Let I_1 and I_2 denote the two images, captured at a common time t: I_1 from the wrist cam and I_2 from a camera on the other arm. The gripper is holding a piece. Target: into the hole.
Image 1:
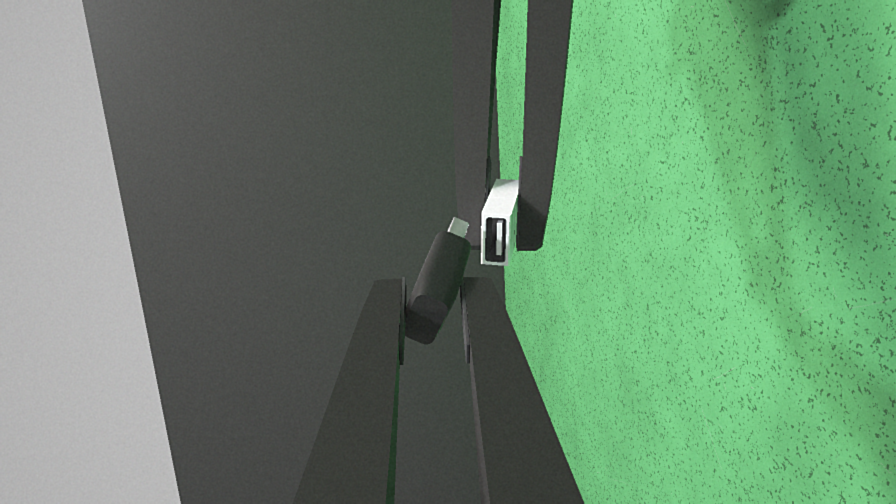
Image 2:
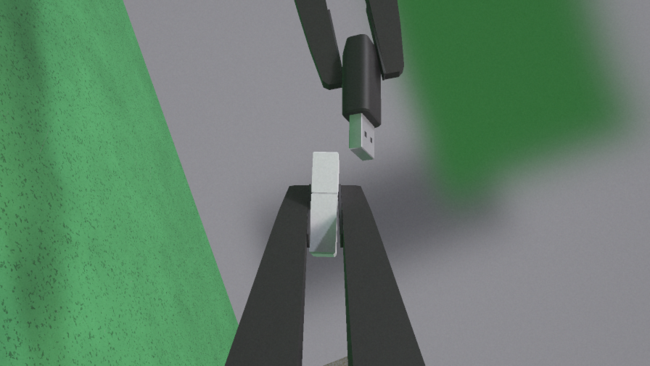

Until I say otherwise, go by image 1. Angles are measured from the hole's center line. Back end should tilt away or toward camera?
toward

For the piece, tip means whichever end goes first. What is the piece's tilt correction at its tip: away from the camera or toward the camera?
The tip needs 4.8° away from the camera.

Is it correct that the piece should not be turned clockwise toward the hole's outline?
Yes

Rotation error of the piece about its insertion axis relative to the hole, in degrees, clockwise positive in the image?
+22.5

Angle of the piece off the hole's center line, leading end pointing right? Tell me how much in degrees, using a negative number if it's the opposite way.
-2.9

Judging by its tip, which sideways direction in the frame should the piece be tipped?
Right

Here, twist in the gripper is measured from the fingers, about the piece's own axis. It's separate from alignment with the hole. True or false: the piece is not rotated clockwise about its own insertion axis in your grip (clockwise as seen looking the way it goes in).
False

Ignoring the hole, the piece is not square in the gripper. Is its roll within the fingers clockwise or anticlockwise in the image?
Clockwise

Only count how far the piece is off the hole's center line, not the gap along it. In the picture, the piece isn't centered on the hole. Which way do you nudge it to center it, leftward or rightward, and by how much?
Rightward, 10.9 mm

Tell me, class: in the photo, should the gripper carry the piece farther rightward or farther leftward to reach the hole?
It should carry it farther rightward.
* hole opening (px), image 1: [495, 240]
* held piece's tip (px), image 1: [453, 237]
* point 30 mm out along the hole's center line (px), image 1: [479, 287]
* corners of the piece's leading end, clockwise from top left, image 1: [454, 216], [469, 222], [453, 257], [438, 250]
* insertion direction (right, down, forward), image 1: [0.19, -0.39, 0.90]
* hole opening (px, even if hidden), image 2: [326, 157]
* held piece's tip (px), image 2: [362, 154]
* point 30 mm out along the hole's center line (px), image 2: [329, 72]
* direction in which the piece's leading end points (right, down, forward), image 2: [-0.02, 0.96, -0.29]
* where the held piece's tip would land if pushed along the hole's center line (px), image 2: [361, 158]
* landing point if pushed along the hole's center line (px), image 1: [454, 235]

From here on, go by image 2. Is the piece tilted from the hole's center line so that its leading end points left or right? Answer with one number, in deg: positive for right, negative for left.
1.0

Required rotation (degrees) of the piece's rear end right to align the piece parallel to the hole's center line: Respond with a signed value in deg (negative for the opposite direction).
1.0
